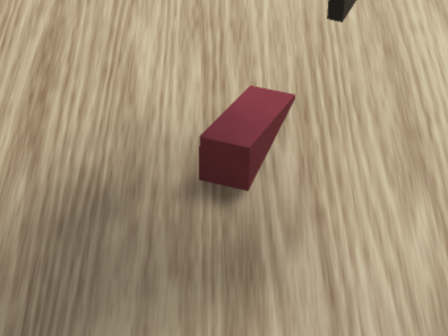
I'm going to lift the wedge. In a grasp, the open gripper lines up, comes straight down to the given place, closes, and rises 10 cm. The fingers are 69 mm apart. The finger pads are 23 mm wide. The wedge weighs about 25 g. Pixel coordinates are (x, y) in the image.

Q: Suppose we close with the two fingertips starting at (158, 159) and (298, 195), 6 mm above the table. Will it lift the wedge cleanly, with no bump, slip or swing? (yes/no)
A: yes
